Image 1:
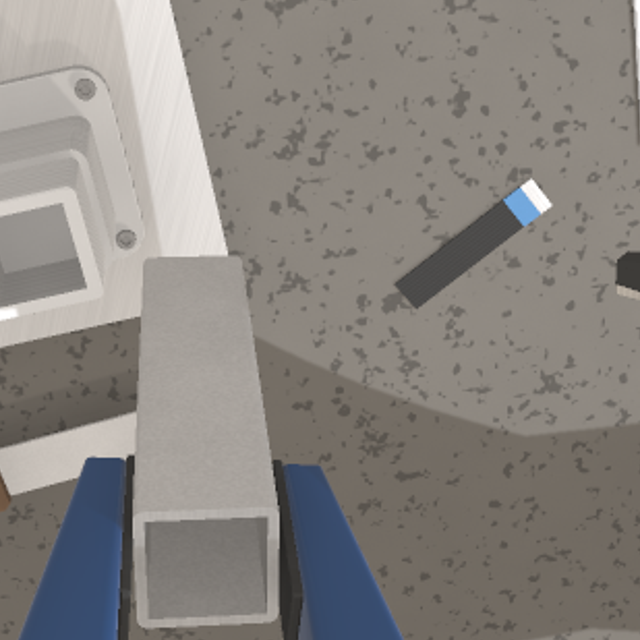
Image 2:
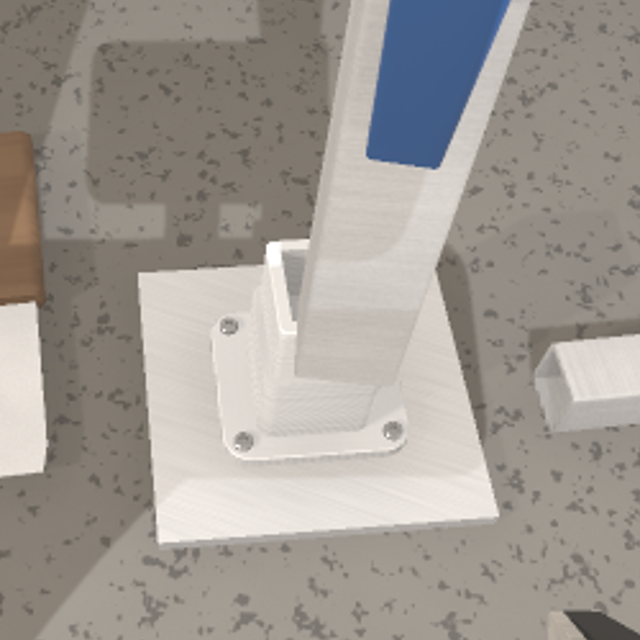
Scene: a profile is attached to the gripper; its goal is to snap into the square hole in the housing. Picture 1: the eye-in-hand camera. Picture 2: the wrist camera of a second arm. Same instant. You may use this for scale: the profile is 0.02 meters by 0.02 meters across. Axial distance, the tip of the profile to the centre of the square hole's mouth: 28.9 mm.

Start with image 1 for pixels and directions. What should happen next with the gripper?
Roll the profile 12° counterclockwise, as seen from its back end. Shift the profile 35.7 mm left and 4.3 mm to the far side. Then slide it straight in.

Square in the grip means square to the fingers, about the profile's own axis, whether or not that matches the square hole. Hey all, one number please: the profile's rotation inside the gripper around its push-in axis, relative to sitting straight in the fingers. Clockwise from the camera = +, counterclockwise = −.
-5°

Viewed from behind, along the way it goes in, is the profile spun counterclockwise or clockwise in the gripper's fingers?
counterclockwise

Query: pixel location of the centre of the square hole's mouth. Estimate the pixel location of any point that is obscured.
(28, 256)

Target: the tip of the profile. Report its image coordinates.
(193, 301)

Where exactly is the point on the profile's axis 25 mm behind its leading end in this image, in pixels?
(196, 358)

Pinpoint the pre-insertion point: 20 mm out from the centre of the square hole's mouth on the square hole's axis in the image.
(21, 293)

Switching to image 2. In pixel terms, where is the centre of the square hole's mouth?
(329, 282)

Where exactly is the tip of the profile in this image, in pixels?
(345, 340)

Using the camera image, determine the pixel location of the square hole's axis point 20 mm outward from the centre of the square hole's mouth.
(341, 230)

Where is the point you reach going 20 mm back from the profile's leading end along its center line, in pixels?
(361, 279)

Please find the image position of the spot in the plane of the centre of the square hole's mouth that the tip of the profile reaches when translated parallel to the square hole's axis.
(326, 409)

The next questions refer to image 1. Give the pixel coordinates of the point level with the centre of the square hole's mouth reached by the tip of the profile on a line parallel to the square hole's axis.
(187, 247)
